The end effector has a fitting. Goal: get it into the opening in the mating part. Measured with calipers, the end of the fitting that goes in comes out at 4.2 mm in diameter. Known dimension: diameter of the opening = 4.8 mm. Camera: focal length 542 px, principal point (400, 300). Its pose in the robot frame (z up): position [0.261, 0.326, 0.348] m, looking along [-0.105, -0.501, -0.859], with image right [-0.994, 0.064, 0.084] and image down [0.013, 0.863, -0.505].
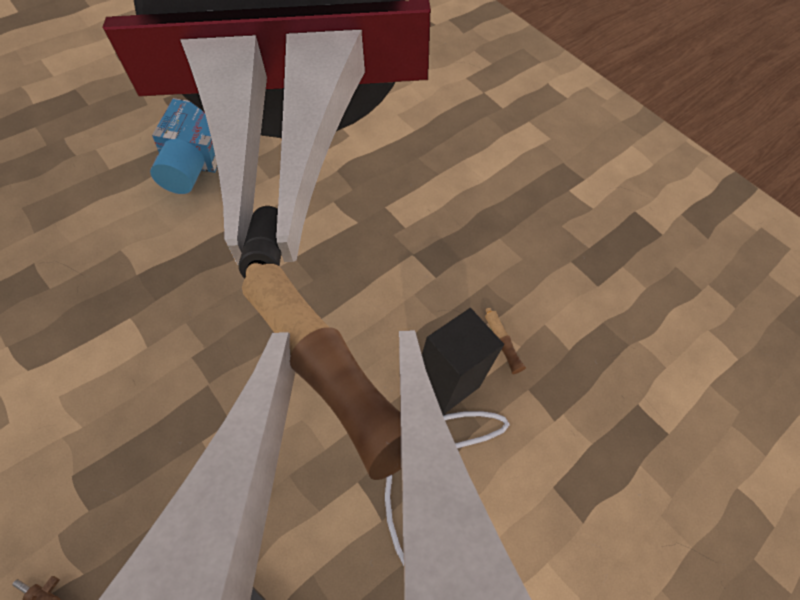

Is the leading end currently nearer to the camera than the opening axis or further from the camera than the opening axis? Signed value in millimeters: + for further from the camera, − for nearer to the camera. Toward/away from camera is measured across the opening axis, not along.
-3.9

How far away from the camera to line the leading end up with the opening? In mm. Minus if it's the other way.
3.9

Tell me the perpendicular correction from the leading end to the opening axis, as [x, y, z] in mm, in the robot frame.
[0.2, 1.6, -3.7]

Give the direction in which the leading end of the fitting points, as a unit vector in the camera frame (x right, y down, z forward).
[-0.58, -0.58, 0.56]

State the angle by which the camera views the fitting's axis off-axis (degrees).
43.4°

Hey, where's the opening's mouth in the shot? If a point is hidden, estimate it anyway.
(258, 268)

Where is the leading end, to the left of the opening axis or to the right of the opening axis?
left

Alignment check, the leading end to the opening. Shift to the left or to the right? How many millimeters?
right, 0.9 mm

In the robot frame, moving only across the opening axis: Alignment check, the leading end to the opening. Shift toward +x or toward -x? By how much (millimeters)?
+x, 0.2 mm

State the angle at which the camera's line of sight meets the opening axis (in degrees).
33.2°

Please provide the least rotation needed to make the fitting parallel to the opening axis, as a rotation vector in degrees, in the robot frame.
[7, 13, -28]

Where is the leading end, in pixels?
(253, 270)

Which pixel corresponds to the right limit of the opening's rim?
(269, 271)

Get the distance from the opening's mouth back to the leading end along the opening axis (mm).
6.8 mm

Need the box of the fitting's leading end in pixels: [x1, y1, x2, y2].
[246, 263, 261, 276]

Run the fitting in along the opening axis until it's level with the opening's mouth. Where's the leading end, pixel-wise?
(257, 253)

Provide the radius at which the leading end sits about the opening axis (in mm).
4.0 mm
